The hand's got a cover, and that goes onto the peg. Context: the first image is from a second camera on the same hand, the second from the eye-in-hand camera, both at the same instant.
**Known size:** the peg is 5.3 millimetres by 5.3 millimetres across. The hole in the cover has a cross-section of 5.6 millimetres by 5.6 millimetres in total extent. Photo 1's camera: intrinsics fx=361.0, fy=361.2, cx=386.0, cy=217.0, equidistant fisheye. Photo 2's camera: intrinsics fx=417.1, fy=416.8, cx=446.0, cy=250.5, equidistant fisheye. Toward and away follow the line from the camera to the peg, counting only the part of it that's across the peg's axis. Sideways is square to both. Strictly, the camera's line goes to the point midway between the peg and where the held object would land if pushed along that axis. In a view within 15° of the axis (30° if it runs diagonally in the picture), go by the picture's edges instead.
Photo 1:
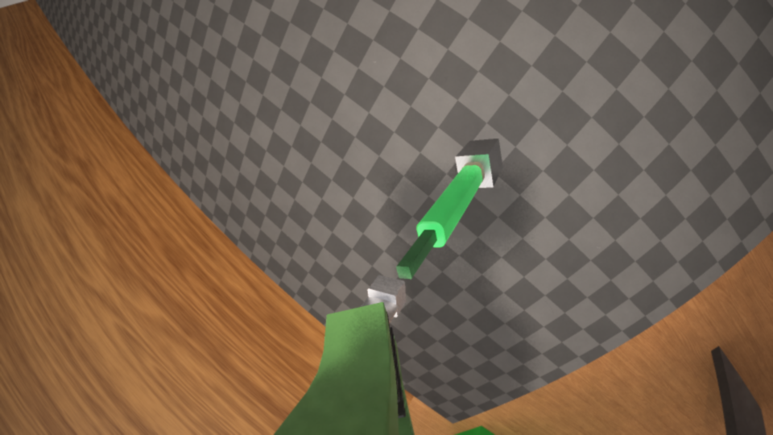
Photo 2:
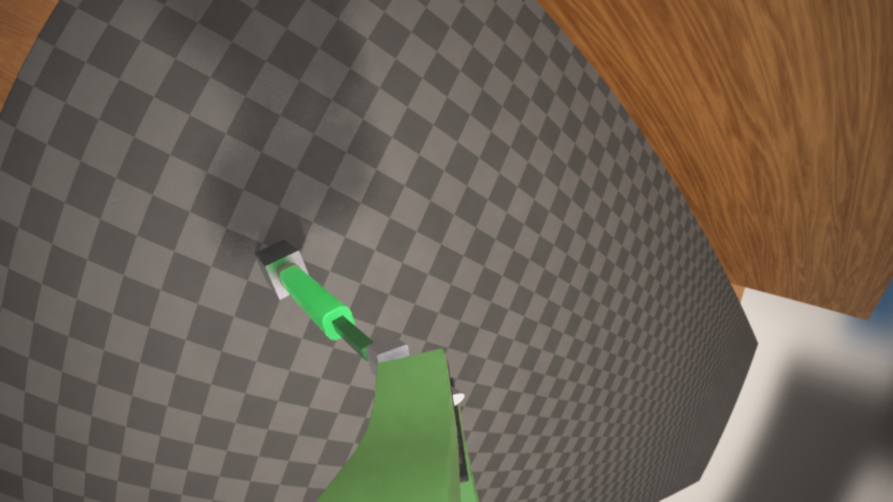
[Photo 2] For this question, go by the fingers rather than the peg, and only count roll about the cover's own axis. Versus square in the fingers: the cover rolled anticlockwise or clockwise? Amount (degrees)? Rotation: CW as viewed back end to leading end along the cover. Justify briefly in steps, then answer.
Across its leading end, its midline runs from (368, 359) to (397, 349)
Square in the fingers, that would run from (369, 362) to (396, 346)
So it's rolled about 11° clockwise
Answer: Clockwise, 11 deg
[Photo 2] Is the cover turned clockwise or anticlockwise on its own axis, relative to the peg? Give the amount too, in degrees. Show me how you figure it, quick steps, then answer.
Across its leading end, its midline runs from (368, 359) to (397, 349)
Matched to the peg, that would run from (369, 362) to (396, 346)
So it's rolled about 11° clockwise
Answer: Clockwise, 11 deg
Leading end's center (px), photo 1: (392, 288)
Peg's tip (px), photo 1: (403, 272)
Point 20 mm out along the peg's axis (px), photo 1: (378, 307)
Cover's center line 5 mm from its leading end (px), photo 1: (386, 297)
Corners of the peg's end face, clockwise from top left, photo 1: (395, 266), (408, 266), (411, 279), (399, 278)
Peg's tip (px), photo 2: (370, 352)
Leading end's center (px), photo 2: (383, 354)
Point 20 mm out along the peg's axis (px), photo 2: (400, 378)
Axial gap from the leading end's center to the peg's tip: 7.5 mm
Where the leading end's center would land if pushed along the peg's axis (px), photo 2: (372, 345)
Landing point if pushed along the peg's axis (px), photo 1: (401, 276)
